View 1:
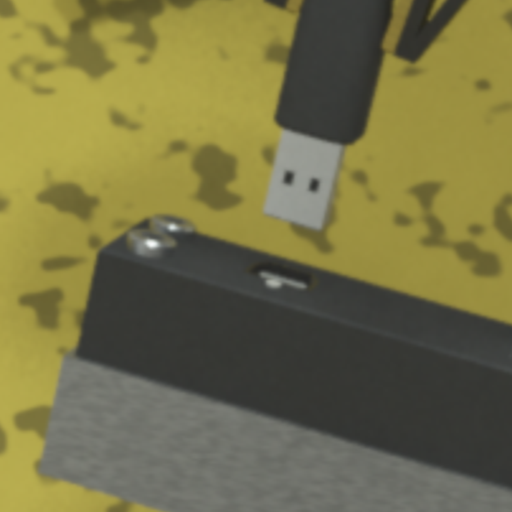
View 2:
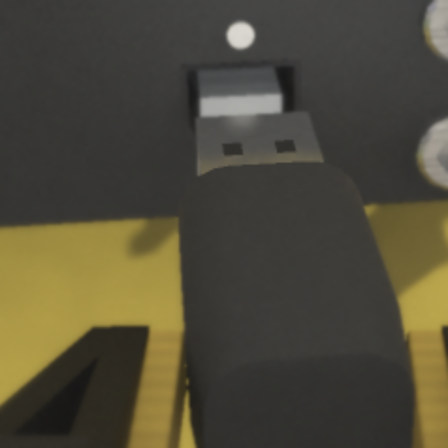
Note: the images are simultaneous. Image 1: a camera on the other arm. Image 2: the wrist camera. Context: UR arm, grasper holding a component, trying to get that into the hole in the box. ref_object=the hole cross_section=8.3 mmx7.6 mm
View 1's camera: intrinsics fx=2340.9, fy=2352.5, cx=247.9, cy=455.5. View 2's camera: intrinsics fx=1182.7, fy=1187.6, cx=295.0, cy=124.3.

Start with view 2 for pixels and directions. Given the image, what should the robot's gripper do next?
It's lined up and straight, so push it straight in.
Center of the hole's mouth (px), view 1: (284, 274)
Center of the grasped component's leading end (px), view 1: (297, 217)
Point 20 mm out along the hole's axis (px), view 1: (319, 130)
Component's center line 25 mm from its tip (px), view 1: (342, 33)
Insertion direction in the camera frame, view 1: [-0.23, 0.91, 0.33]
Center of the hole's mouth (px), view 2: (242, 113)
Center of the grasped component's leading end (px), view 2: (252, 158)
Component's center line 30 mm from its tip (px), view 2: (306, 430)
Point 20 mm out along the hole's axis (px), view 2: (267, 244)
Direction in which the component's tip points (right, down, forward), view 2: [-0.12, -0.42, 0.90]
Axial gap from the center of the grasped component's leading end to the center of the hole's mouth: 8.0 mm
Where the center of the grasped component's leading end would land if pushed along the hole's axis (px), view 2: (243, 112)
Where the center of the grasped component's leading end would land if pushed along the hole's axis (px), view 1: (283, 274)

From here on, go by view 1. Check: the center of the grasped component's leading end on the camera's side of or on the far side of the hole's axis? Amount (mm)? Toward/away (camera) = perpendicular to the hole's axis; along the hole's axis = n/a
0.0 mm
